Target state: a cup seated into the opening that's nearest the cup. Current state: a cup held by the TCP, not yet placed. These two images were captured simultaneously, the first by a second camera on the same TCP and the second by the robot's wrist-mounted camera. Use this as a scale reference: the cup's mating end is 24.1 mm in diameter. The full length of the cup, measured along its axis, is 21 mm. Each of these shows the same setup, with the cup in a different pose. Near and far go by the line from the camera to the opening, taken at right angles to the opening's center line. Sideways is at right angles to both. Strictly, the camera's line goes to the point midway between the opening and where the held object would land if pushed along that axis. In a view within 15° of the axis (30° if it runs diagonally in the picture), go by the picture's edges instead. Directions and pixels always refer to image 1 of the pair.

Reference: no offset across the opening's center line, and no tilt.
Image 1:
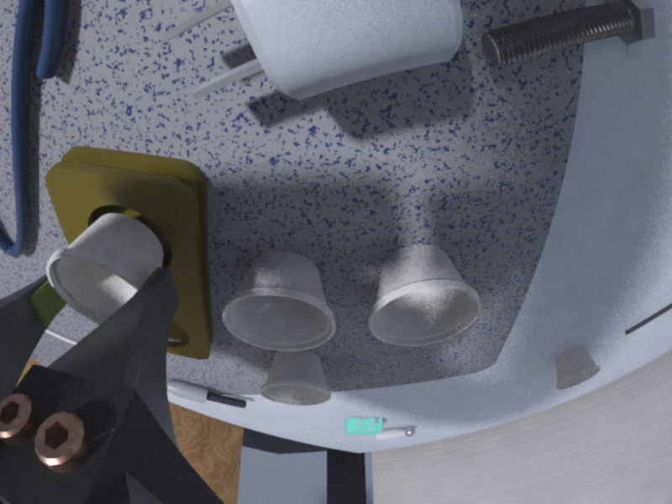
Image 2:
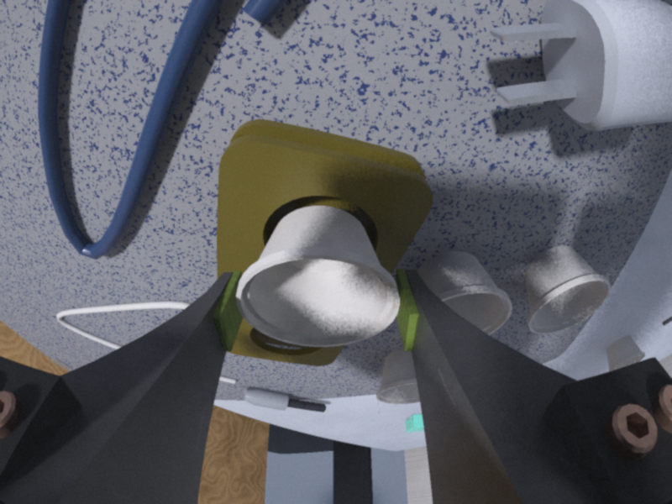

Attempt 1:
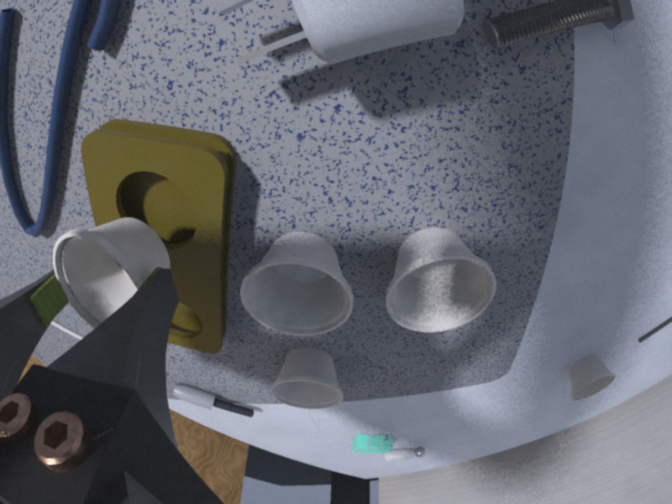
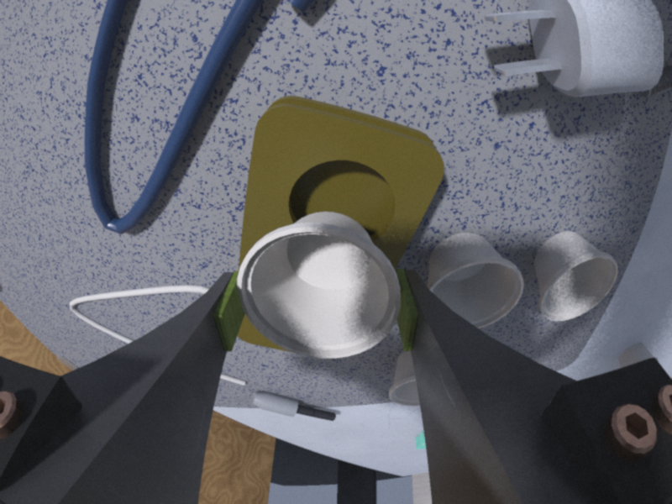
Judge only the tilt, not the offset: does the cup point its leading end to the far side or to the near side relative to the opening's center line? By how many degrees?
4 degrees to the far side
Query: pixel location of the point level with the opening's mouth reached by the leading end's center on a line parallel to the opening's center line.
(152, 231)

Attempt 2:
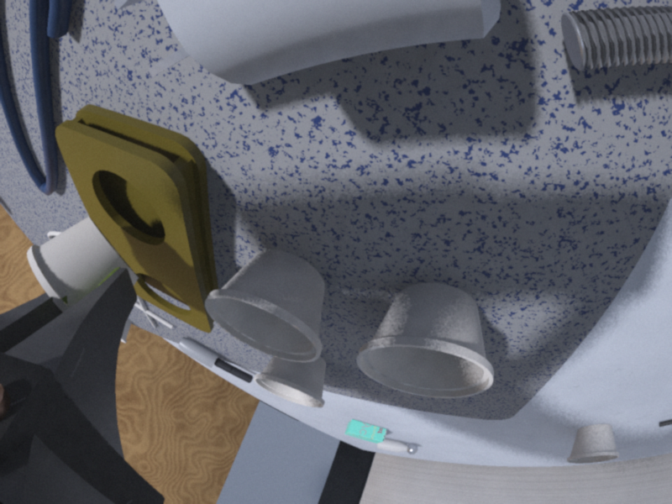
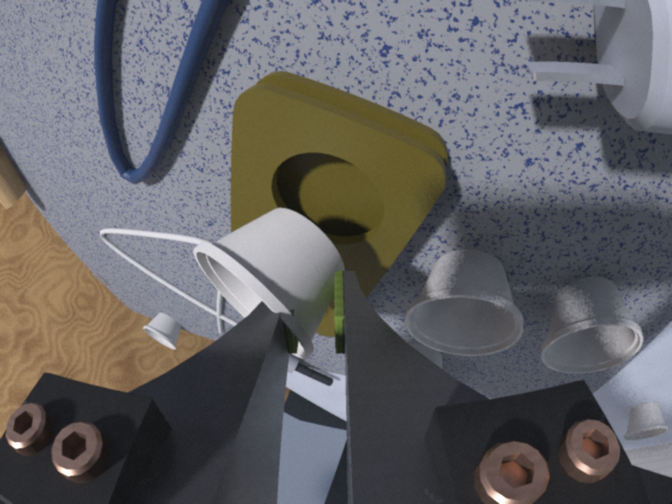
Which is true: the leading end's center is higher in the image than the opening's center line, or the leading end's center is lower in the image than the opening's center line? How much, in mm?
4.2 mm lower
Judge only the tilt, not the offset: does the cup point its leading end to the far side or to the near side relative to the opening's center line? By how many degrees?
18 degrees to the near side
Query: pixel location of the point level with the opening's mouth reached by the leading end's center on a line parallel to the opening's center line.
(131, 224)
